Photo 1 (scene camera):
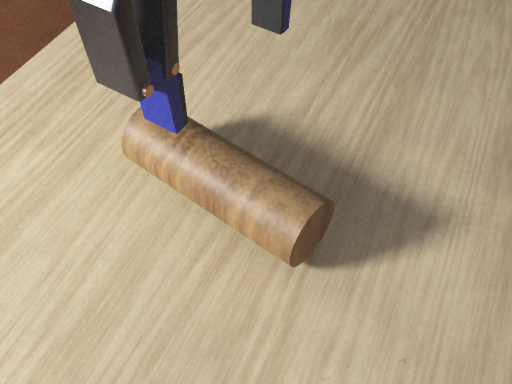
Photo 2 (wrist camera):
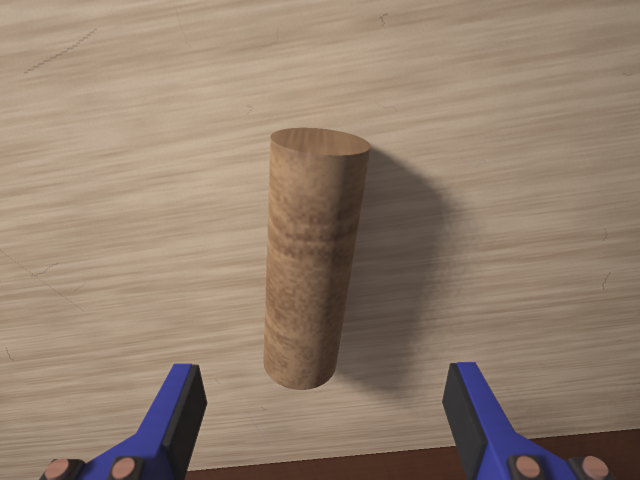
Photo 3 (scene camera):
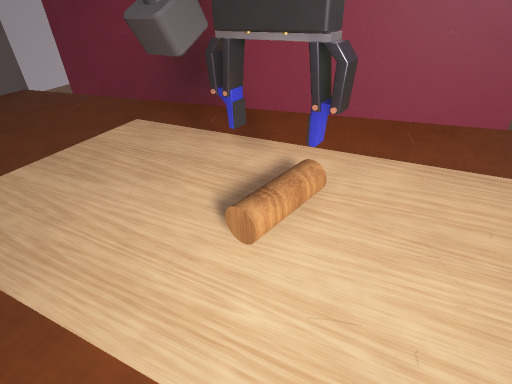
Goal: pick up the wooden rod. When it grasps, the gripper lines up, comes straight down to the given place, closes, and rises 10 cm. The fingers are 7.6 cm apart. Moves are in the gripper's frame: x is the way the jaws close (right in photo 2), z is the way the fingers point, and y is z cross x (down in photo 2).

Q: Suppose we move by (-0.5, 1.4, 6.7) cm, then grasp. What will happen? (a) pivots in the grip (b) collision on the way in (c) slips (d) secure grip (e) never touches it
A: d

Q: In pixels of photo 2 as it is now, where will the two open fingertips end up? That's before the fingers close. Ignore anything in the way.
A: (233, 292) and (391, 290)

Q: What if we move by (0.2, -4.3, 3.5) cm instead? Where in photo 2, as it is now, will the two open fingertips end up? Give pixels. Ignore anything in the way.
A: (217, 212) and (440, 210)
